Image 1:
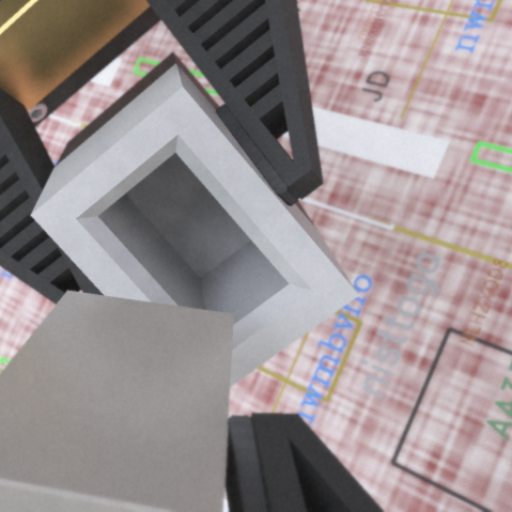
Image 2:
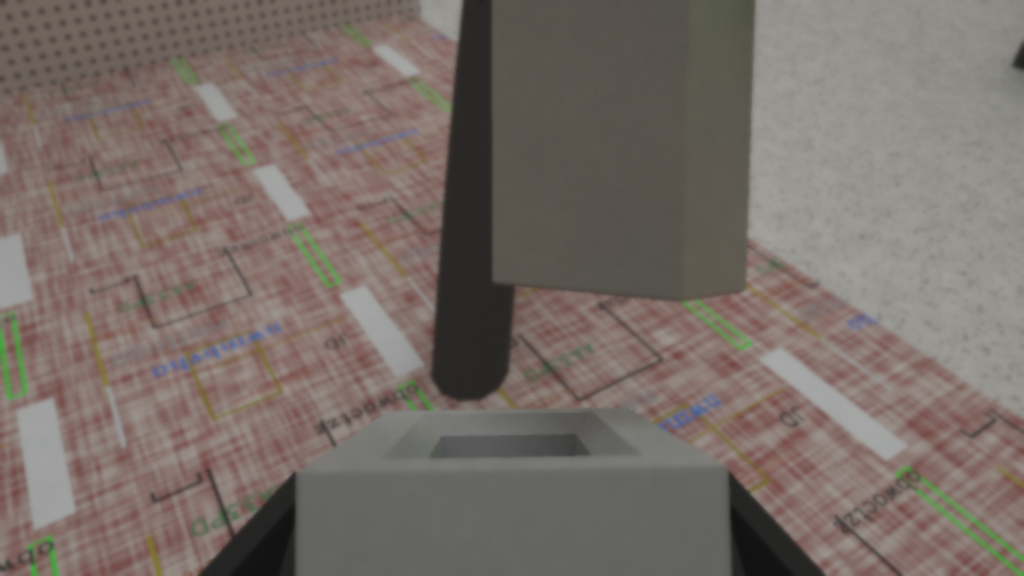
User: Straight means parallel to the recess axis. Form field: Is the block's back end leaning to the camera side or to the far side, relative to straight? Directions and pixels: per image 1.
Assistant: The back end leans 7° to the camera side.
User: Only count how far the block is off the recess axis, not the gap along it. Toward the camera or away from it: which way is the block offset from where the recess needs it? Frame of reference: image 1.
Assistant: Away
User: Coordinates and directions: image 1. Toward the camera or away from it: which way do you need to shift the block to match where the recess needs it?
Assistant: Toward
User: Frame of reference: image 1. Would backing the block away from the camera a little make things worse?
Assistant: Yes
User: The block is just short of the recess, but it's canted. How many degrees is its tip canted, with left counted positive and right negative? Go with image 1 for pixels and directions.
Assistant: -6°
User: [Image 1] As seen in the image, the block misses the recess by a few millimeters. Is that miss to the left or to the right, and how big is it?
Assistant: To the left, 6.9 mm
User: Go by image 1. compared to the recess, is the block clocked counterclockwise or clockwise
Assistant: counterclockwise
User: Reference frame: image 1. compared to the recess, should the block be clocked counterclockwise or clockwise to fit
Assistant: clockwise
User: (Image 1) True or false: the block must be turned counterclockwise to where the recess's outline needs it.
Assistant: False
